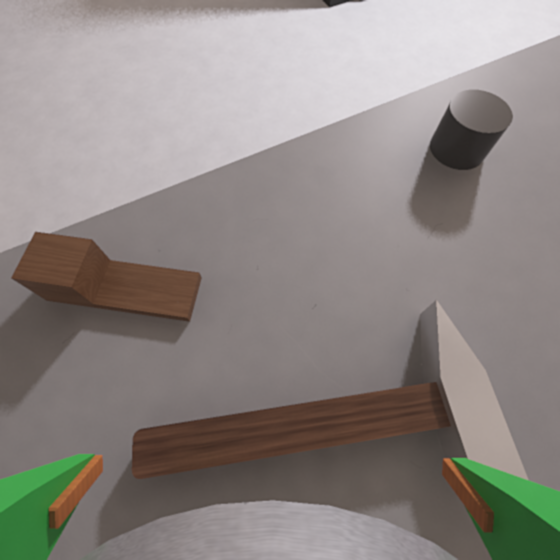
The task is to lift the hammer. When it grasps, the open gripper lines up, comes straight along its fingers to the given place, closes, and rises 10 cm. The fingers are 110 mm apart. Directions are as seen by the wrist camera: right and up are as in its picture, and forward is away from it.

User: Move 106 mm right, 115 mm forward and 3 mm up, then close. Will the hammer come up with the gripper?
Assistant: Yes

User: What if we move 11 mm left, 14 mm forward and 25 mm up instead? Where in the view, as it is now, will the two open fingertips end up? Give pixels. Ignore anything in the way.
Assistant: (94, 372) and (395, 376)

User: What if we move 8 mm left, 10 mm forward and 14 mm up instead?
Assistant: (94, 407) and (406, 411)

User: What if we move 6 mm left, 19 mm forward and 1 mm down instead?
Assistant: (114, 437) and (403, 440)

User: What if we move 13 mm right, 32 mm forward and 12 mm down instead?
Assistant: (173, 451) and (437, 454)
